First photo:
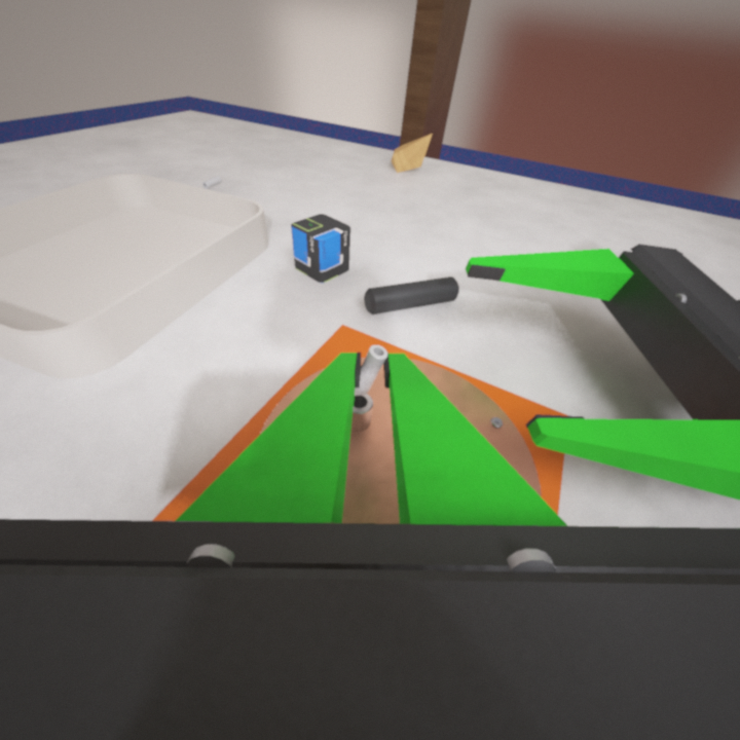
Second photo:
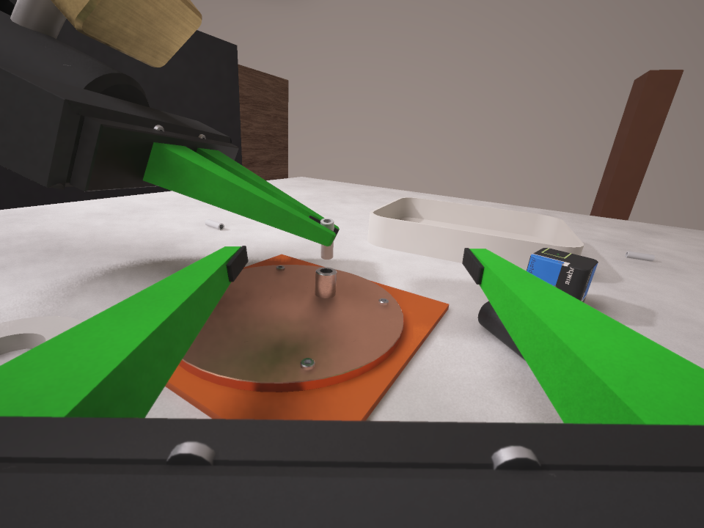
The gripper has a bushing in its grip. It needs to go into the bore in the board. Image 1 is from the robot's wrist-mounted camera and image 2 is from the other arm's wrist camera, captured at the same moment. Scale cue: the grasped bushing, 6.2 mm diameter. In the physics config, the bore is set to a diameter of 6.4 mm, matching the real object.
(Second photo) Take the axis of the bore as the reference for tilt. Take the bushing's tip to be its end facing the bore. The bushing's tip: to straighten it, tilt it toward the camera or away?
Toward, by 14°.
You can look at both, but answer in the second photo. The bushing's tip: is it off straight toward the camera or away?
Away, by 14°.
